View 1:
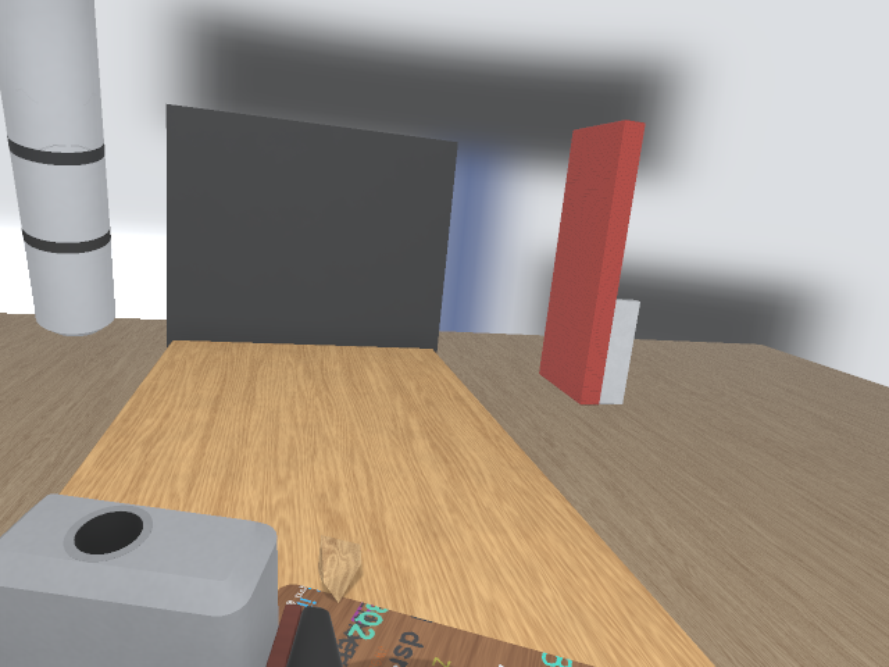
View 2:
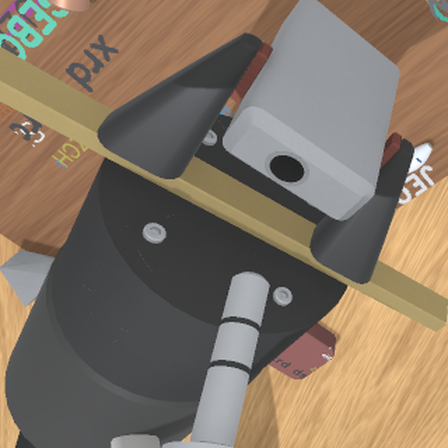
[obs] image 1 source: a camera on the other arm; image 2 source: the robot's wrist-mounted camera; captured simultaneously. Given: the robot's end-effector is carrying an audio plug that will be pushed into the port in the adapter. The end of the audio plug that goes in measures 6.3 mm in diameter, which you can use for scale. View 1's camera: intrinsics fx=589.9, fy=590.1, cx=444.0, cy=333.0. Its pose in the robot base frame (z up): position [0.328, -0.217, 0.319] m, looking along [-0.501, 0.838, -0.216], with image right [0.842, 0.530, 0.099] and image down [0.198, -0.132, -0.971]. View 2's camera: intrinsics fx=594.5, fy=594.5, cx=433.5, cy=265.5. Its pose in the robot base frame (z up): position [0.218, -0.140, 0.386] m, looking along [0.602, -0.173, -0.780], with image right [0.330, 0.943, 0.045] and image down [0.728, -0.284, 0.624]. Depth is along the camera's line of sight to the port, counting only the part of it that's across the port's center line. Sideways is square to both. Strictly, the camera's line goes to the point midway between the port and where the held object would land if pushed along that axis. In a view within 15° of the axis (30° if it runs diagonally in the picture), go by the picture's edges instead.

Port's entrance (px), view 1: x=109, y=532
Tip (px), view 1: x=77, y=322
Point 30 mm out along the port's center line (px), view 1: x=70, y=287
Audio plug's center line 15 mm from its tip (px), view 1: x=60, y=168
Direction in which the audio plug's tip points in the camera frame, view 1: [-0.23, 0.82, 0.53]
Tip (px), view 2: x=252, y=278
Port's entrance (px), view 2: x=287, y=169
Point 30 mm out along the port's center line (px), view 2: x=244, y=281
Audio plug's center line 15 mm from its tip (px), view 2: x=232, y=358
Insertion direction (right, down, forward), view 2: [0.07, -0.74, 0.67]
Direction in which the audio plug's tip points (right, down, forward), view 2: [0.06, -0.86, 0.51]
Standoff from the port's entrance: 27 mm
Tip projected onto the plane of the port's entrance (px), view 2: x=288, y=178
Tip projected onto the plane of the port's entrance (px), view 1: x=113, y=545
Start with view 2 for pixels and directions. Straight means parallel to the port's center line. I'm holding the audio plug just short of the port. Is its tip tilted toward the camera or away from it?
Toward the camera.
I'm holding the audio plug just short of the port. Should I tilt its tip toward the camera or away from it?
Away from the camera.
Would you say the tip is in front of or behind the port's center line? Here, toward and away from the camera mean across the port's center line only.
Behind
